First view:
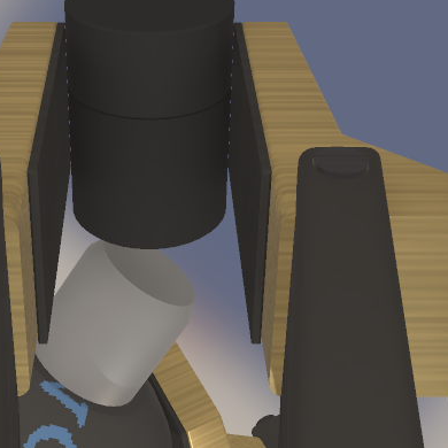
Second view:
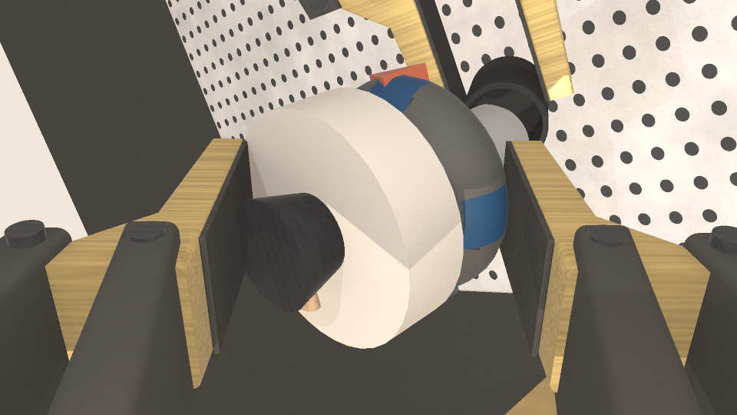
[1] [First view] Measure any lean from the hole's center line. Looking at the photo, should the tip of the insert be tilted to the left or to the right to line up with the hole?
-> To the left.

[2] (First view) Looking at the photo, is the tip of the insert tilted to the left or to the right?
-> To the right.

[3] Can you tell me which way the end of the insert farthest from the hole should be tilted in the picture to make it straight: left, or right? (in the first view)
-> Right

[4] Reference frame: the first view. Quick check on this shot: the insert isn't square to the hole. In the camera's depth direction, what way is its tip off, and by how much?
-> Away from the camera, 8°
